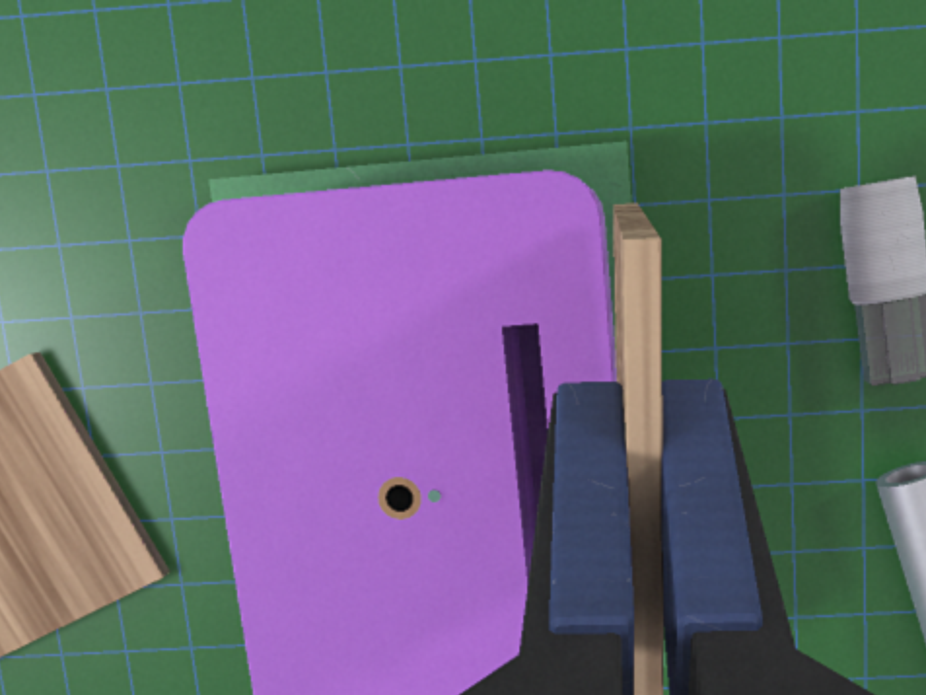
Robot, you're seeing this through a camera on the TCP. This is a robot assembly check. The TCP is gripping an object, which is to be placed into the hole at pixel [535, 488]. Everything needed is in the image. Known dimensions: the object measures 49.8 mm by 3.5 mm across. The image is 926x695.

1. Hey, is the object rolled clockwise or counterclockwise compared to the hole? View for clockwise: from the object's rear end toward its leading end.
Clockwise
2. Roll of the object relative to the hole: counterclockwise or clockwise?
Clockwise
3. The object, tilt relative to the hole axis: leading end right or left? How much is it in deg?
Left, 1 degree
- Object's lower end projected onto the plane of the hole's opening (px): [627, 368]
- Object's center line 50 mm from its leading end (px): [640, 463]
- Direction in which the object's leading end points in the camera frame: [0.01, -0.28, 0.96]
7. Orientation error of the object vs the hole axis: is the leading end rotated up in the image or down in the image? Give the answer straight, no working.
Up
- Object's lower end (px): [627, 372]
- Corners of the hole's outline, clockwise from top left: [501, 326], [538, 323], [567, 640], [533, 642]
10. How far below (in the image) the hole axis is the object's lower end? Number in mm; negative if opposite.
-19.2
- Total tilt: 4 degrees
